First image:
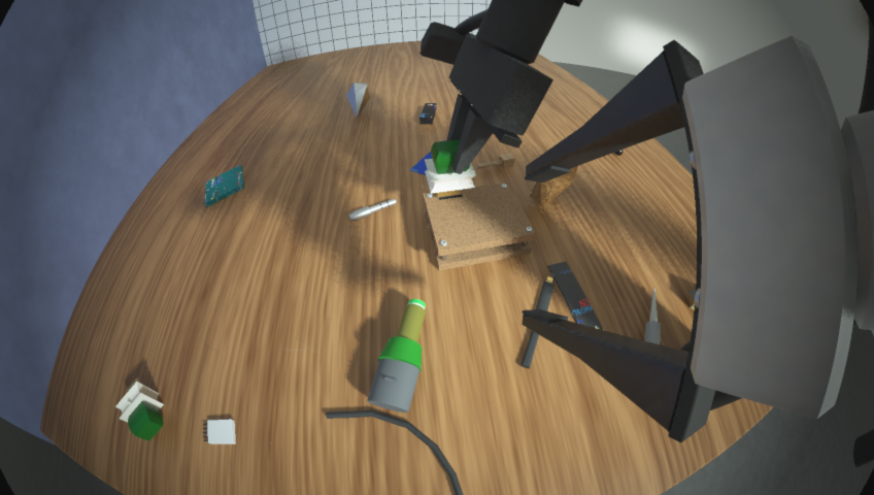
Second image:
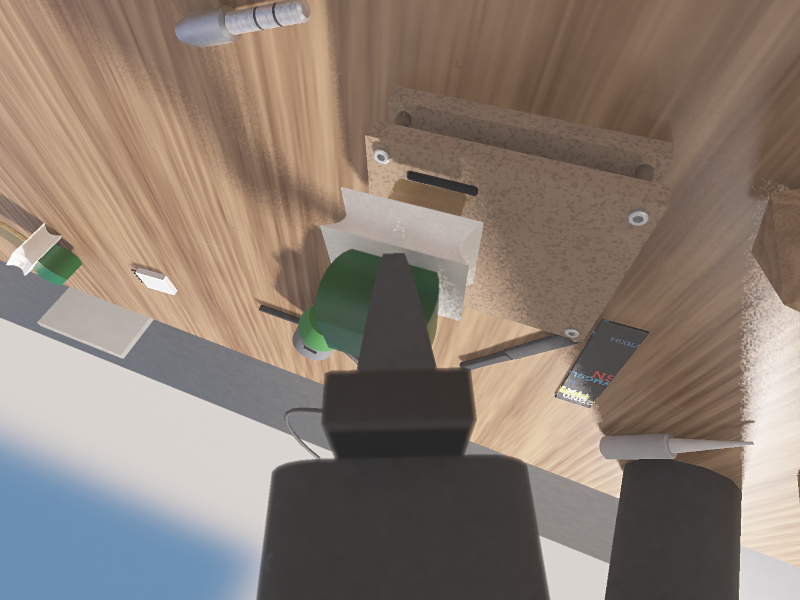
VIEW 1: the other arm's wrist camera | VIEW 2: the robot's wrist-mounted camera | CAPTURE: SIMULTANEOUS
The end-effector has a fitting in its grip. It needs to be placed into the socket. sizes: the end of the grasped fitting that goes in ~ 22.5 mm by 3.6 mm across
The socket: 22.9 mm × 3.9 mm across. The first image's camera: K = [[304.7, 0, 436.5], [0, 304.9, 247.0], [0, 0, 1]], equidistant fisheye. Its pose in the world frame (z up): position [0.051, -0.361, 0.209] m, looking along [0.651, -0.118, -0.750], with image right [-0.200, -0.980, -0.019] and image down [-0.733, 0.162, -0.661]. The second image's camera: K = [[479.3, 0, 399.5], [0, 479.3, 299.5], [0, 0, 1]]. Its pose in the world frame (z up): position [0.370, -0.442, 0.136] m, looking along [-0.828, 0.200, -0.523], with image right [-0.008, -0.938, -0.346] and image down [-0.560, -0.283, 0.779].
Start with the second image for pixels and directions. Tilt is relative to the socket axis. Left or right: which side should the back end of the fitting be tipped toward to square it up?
Left
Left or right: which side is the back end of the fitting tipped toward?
Right
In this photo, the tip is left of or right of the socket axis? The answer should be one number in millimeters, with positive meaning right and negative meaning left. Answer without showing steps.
-1.9
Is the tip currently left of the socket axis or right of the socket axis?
left
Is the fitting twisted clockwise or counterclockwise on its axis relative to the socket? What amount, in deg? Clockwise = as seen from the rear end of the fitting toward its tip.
0°
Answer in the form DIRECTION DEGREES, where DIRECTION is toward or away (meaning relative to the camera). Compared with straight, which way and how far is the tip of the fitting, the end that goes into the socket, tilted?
toward 5
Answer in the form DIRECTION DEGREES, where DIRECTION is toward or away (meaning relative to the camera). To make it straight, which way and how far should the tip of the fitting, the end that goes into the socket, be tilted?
away 5
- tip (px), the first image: (448,194)
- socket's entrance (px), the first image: (450,197)
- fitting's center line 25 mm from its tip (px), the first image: (449,173)
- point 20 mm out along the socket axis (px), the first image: (450,179)
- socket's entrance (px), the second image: (441,183)
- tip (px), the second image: (431,189)
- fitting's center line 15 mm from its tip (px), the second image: (415,227)
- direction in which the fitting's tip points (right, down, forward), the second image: [0.34, -0.83, 0.45]
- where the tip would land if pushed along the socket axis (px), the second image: (435,181)
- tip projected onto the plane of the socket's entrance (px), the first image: (448,197)
